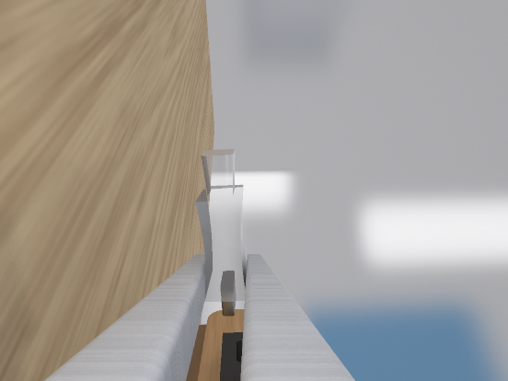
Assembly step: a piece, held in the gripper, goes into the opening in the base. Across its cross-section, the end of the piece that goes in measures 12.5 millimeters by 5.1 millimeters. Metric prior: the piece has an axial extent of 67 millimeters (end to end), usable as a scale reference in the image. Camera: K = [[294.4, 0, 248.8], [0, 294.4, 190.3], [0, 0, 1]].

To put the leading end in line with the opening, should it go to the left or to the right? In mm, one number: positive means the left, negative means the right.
-6.0

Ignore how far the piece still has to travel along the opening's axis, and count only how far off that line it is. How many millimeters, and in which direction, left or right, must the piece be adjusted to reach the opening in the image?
6.0 mm, right

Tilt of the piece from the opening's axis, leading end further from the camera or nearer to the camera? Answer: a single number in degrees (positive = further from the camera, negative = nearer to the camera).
8.3

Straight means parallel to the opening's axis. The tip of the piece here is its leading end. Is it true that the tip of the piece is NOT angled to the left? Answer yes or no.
yes

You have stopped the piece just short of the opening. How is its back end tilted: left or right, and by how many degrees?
Left, 2.2°

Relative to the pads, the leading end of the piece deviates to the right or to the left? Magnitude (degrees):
Right, 2.0°

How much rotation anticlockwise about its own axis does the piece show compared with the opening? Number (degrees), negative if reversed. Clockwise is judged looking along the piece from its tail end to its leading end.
-3.8

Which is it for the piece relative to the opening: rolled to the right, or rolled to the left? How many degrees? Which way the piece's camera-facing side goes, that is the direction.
Left, 3.8°
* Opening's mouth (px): x=244, y=350
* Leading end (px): x=229, y=306
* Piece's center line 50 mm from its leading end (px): x=221, y=196
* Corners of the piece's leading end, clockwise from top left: x=225, y=298, x=235, y=298, x=234, y=315, x=222, y=316
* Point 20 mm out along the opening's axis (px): x=243, y=307
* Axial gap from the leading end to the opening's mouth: 20.6 mm
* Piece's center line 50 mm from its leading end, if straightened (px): x=227, y=192
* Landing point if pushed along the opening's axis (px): x=230, y=350
